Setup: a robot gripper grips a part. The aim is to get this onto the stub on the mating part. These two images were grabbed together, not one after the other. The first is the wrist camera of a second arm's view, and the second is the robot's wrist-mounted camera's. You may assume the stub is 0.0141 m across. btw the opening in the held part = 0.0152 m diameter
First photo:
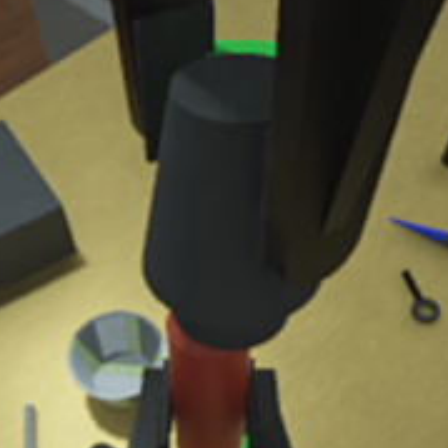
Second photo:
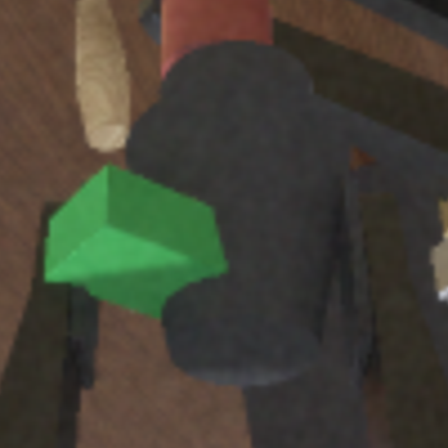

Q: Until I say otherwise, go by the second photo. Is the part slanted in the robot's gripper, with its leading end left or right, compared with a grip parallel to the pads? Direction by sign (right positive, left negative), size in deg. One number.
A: 0.0

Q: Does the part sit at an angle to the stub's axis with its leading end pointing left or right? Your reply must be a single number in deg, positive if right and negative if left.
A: 0.0

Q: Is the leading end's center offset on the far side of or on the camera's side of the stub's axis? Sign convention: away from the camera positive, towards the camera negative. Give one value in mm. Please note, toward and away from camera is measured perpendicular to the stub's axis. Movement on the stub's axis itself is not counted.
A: -2.4
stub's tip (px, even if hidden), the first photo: (209, 314)
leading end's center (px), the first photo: (230, 306)
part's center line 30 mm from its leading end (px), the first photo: (238, 123)
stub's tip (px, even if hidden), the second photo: (217, 90)
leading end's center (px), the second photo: (235, 92)
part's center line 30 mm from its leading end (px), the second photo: (242, 313)
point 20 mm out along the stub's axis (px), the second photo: (219, 225)
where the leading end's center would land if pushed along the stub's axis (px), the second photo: (235, 76)
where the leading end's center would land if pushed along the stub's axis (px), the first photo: (229, 317)
